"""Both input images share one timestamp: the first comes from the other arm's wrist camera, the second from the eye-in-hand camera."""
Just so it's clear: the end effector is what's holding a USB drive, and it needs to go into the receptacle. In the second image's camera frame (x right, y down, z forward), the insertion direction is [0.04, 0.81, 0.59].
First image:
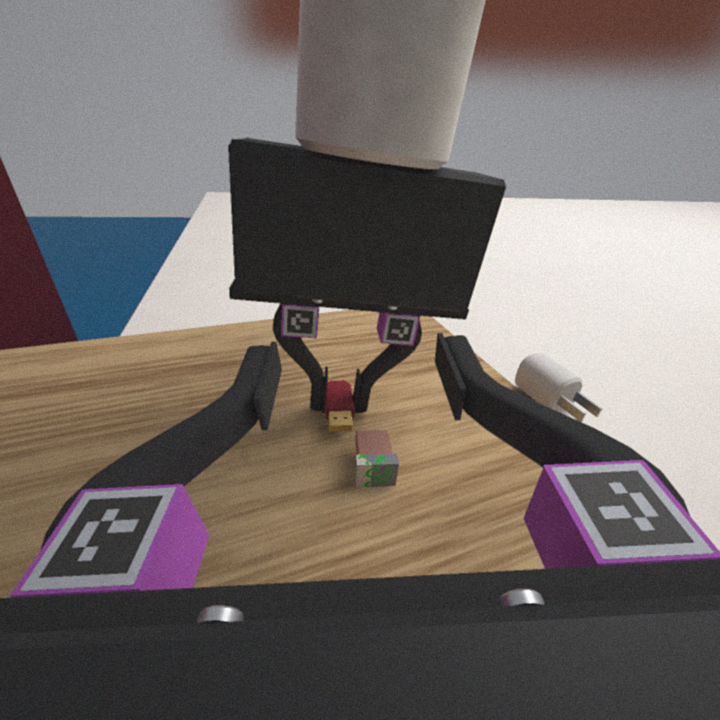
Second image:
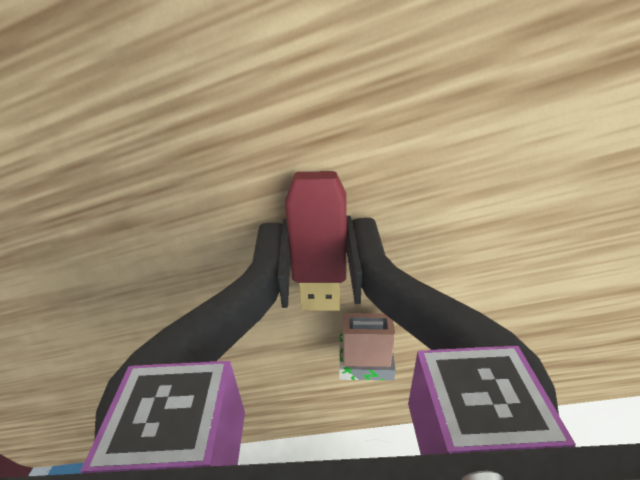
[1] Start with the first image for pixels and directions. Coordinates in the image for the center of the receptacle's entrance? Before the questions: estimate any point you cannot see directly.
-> x=371, y=436
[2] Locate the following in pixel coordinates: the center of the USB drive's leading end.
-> x=340, y=428
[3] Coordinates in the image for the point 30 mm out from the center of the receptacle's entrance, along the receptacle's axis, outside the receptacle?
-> x=365, y=398
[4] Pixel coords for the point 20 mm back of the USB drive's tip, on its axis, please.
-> x=339, y=405
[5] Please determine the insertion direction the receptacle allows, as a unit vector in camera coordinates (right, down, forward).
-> [0.09, 0.55, -0.83]
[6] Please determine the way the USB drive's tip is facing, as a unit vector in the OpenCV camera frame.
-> [0.09, 0.47, -0.88]
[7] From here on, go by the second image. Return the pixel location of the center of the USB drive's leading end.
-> x=320, y=306
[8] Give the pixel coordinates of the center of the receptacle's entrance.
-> x=368, y=323
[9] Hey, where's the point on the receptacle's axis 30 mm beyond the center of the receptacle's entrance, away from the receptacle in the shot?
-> x=372, y=249
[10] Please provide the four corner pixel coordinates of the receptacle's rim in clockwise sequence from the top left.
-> x=349, y=317, x=386, y=317, x=388, y=329, x=349, y=329
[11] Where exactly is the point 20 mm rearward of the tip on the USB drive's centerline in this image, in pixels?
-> x=318, y=252
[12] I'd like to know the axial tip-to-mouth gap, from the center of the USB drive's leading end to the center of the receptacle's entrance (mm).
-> 7.0 mm
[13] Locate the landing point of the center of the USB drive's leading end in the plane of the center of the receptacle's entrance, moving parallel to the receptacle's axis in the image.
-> x=321, y=321
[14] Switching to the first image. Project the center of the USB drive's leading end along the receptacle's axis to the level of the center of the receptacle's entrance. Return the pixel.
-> x=341, y=438
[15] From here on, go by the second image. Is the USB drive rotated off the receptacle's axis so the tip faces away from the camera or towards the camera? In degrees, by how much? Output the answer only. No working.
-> towards, 5°
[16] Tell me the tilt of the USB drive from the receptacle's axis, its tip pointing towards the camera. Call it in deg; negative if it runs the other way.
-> 5
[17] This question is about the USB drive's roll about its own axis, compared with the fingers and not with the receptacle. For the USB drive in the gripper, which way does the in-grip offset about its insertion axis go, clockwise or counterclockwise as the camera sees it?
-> clockwise
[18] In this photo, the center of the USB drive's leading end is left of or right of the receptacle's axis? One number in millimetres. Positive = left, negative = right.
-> 15.1
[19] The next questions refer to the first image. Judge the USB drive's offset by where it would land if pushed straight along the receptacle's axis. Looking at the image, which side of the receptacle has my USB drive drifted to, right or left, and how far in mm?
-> Left, 15.0 mm
